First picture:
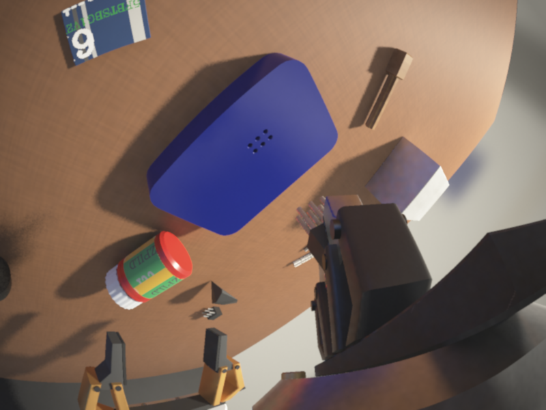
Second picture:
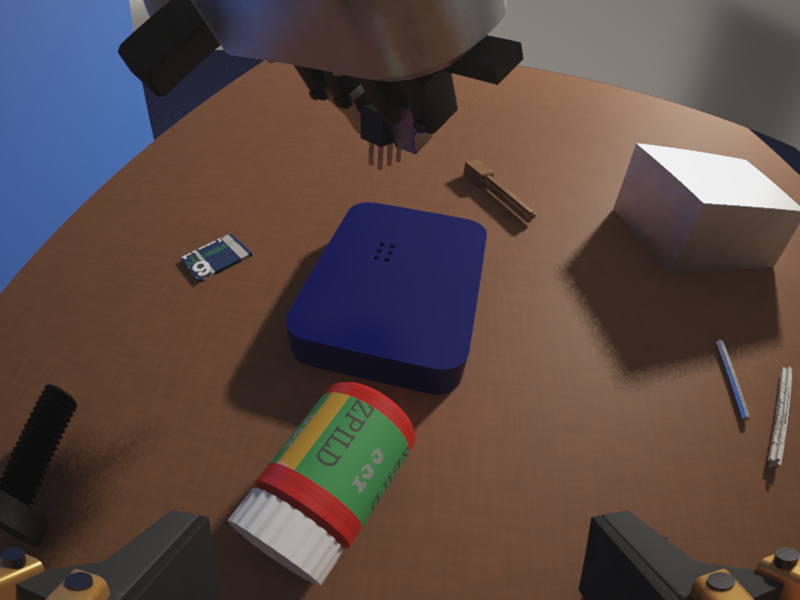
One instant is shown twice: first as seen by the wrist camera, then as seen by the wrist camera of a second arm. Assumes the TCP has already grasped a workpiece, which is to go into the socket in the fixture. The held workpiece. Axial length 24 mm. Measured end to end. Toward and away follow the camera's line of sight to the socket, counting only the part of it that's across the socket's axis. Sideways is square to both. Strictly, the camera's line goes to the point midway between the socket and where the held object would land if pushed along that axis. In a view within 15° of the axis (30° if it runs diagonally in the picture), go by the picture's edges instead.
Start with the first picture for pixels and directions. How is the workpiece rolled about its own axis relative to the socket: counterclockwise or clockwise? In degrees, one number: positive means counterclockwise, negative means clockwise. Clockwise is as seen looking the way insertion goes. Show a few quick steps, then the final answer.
Across its leading end, its midline runs from [296, 213] to [321, 201]
Matched to the socket, that would run from [297, 217] to [321, 197]
So it's rolled about 30° clockwise
Answer: -30
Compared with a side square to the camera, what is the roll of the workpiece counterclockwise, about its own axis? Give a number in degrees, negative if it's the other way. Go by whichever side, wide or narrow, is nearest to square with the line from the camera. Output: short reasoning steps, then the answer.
Across its leading end, its midline runs from [296, 213] to [321, 201]
Square to the camera, that would run from [297, 217] to [321, 197]
So it's rolled about 28° clockwise
Answer: -28
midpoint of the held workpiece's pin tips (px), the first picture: [309, 207]
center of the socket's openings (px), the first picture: [260, 141]
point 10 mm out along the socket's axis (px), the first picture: [269, 152]
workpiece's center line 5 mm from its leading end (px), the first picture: [317, 216]
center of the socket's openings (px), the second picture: [384, 251]
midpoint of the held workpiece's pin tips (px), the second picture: [384, 162]
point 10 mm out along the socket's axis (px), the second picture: [384, 234]
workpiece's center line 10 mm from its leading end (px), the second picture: [385, 139]
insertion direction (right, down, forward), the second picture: [-0.06, 0.72, 0.70]
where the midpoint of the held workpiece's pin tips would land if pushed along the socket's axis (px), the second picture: [381, 254]
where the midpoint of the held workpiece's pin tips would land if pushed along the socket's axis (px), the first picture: [255, 143]
